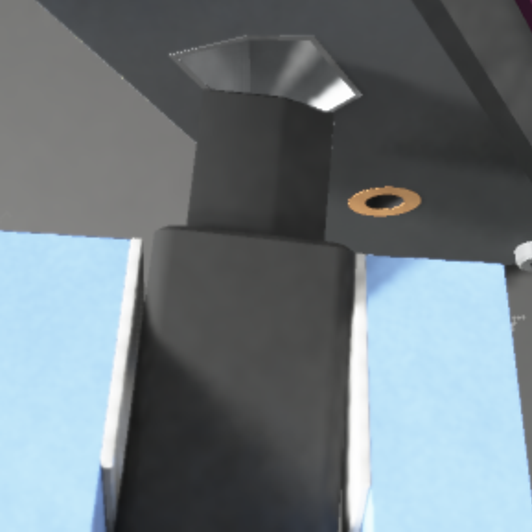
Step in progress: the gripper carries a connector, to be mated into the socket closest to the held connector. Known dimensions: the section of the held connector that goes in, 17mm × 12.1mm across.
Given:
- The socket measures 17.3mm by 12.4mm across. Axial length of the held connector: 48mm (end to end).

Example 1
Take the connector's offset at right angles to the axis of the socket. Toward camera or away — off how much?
0.7 mm away from the camera.
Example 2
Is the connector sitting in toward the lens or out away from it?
out
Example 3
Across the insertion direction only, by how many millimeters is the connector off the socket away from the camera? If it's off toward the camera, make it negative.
+0.7 mm
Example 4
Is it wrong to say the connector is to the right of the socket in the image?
Yes
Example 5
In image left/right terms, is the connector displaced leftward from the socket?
Yes
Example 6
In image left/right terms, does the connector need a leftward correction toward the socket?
No
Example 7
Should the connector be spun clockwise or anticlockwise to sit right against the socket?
anticlockwise
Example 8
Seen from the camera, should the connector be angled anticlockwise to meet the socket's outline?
Yes
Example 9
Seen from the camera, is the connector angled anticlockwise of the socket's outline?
No
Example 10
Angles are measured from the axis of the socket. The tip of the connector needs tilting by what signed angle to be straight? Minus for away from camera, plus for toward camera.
-4.9°
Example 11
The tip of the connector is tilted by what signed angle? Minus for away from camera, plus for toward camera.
+4.9°
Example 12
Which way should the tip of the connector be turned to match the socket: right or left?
Left
